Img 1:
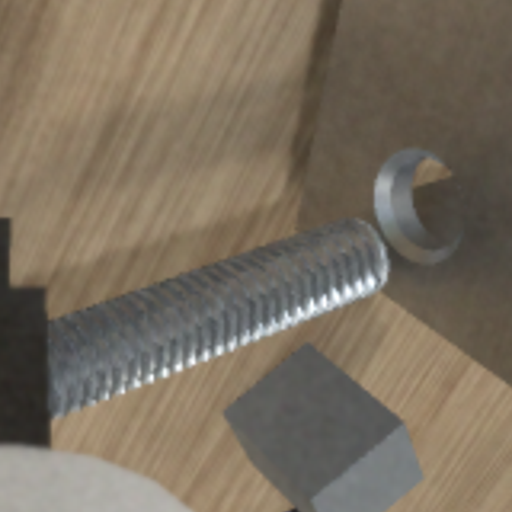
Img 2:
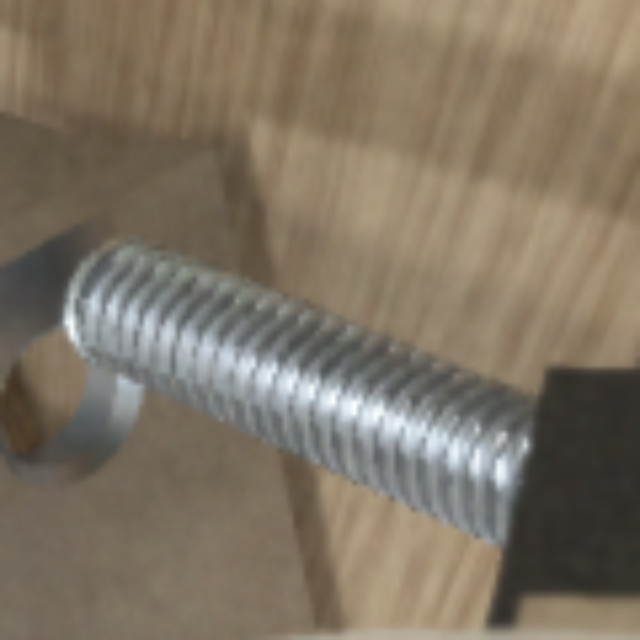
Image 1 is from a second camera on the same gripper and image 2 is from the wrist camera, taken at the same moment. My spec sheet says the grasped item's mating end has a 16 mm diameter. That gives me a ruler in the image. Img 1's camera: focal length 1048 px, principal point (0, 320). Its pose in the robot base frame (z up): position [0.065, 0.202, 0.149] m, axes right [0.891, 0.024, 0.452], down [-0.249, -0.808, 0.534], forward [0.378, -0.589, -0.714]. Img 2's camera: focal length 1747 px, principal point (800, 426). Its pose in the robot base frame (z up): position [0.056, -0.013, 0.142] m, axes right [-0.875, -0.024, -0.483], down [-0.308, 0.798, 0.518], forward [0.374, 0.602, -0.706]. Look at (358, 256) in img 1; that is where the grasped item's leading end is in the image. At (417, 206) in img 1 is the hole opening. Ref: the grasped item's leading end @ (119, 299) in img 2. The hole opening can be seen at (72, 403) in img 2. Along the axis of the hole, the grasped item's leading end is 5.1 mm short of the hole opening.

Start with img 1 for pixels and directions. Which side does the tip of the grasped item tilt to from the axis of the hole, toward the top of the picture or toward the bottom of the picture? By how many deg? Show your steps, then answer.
Tip at (358, 256)
50 mm back along its center line: (143, 335)
If it were straight, that would be at (134, 326)
The difference has a component of 11.1 px toward the bottom of the picture
At about 5.89 px/mm, that's 11.1 / 5.89 = 1.9 mm
Its tail end leans asin(1.9 / 50) = 2° that way, so its tip points toward the top of the picture
So: Up, 2°
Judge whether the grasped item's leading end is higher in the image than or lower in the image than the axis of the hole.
Lower
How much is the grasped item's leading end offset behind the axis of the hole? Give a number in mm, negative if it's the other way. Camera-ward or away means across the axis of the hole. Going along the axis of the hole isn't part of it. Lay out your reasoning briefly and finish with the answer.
Img 1: tip at (358, 256), hole at (417, 206)
Img 2: tip at (119, 299), hole at (72, 403)
Let g be the gap along the axis, d the offset away from img 1's camera, and s the offset downward in img 1
s ≈ 5.4 mm
In img 1 it looks 12.5 mm out along the axis: 0.72 g + 0.69 d - 0.01 s = 12.5
In img 2 it looks -12.8 mm across the axis (down is positive): -1.0 d + 0.01 s = -12.8
Solving: g = 5.1 mm, d = 12.9 mm
So: 12.9
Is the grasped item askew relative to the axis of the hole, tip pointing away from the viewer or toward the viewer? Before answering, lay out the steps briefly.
If it were straight, the grasped item would be seen about 49° from end-on
It's seen about 47° from end-on
Its tail end leans 49 - 47 = 2° toward the viewer, so its tip points away from the viewer
So: Away
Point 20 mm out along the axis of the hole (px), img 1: (331, 232)
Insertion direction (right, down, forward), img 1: [0.89, -0.26, 0.37]
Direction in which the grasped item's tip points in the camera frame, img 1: [0.86, -0.29, 0.41]
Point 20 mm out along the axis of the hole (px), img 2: (199, 454)
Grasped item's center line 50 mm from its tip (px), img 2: (453, 443)
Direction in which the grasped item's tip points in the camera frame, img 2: [-0.85, -0.32, 0.42]
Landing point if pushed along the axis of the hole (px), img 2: (87, 288)
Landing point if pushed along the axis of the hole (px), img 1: (378, 249)
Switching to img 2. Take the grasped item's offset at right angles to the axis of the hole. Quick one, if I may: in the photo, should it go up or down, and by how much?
Down, 13.0 mm
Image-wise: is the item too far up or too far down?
Too far up
